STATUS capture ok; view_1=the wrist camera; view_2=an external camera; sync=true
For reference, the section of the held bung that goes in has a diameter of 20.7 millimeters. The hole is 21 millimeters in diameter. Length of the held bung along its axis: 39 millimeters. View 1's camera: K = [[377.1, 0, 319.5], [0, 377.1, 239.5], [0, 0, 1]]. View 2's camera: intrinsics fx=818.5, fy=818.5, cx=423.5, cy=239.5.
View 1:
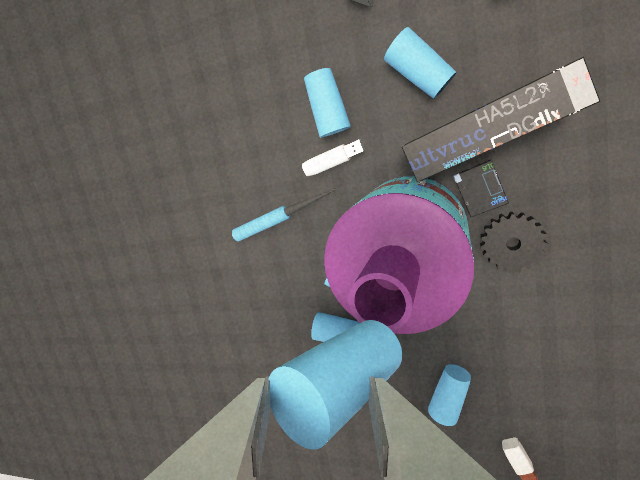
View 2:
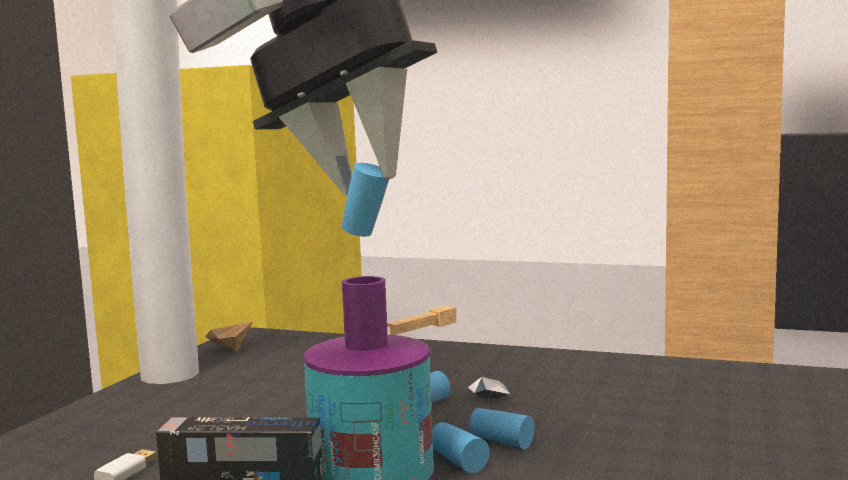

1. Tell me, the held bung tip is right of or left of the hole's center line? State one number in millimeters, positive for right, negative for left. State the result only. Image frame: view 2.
-3
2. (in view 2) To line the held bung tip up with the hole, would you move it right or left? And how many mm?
Right, 3 mm
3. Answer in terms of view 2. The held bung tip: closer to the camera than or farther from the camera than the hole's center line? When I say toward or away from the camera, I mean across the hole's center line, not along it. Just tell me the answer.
Farther
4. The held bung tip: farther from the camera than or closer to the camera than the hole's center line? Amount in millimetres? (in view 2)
Farther, 4 mm
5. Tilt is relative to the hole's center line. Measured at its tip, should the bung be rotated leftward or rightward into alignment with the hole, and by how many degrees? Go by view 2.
Rightward, 16°
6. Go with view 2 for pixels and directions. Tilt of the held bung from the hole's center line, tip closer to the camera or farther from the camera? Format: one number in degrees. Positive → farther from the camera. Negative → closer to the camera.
14
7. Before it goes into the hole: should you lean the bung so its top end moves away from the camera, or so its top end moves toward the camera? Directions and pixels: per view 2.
away
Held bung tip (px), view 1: (376, 346)
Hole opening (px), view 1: (379, 303)
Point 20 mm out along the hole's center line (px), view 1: (369, 326)
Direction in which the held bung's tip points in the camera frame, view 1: [0.64, -0.19, 0.74]
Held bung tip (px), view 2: (356, 229)
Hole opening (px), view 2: (363, 280)
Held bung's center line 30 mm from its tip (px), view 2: (368, 183)
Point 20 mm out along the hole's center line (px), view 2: (362, 247)
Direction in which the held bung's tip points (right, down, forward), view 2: [-0.27, 0.89, 0.36]
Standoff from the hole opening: 30 mm
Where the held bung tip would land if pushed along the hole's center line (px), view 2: (359, 279)
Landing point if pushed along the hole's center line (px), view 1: (390, 307)
